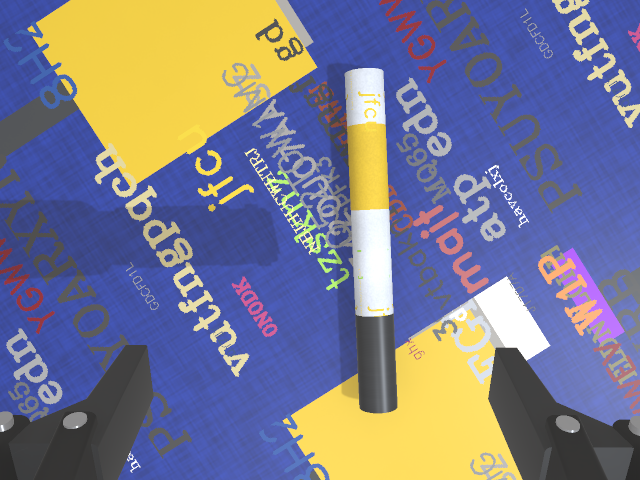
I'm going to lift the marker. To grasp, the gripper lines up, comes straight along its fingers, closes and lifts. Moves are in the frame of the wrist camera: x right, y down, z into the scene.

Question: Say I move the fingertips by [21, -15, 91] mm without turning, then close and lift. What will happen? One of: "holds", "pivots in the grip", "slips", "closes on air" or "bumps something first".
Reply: holds
